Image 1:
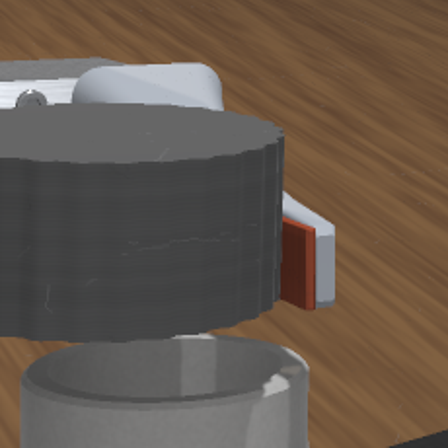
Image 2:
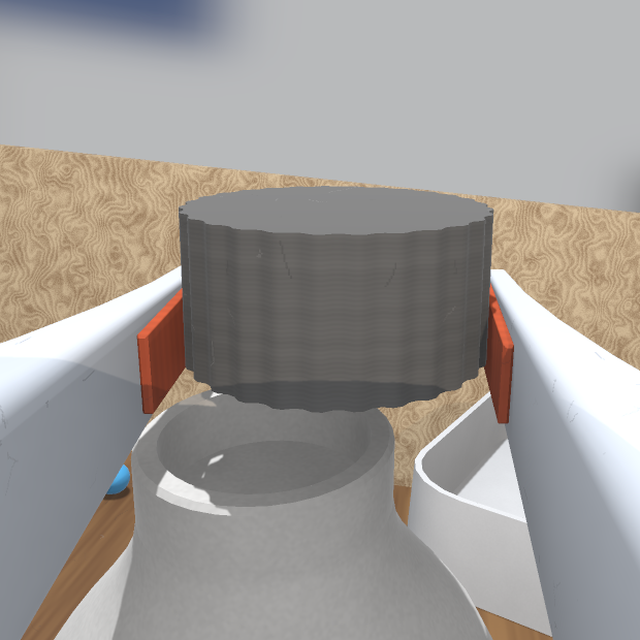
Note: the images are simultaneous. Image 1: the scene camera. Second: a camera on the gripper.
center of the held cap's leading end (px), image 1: (106,295)
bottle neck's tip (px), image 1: (166,365)
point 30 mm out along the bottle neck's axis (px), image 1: (168,132)
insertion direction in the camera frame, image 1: [-0.02, 1.00, 0.07]
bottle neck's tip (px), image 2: (266,432)
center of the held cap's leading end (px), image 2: (338,347)
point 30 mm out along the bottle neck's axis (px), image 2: (262,222)
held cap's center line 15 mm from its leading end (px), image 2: (338,244)
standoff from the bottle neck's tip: 11.0 mm
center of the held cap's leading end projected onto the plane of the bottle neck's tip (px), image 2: (338,418)
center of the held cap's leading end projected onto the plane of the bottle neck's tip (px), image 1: (105,384)
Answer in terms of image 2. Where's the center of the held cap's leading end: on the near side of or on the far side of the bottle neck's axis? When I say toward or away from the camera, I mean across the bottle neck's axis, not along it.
far side
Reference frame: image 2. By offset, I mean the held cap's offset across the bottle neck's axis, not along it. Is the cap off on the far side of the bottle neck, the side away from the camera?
Yes
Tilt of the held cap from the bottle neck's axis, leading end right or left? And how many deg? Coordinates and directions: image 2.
left, 0.1 degrees
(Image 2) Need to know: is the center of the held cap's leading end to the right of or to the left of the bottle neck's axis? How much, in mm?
right, 10.1 mm
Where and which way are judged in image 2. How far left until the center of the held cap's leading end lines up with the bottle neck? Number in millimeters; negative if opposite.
10.1
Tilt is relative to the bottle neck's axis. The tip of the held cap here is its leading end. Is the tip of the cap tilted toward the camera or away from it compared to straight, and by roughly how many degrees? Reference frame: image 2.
Toward the camera, 2.2°
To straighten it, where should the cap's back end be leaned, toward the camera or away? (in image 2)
It should be leaned toward the camera.
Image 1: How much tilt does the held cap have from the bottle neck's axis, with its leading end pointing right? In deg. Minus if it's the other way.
-1.0
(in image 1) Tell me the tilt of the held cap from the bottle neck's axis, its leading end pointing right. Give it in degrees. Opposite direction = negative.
-1.0
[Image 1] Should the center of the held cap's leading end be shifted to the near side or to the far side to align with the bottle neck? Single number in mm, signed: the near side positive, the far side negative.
-7.6
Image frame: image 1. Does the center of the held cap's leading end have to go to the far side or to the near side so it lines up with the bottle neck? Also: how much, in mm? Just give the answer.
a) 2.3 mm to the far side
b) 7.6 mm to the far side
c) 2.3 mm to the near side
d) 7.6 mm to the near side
b
